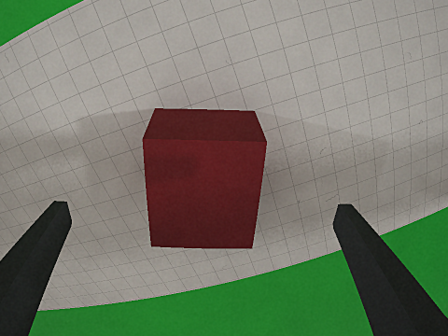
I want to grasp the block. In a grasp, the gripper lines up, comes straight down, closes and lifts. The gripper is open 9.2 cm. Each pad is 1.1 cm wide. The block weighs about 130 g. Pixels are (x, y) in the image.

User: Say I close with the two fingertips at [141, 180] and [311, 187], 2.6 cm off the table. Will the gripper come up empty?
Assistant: No
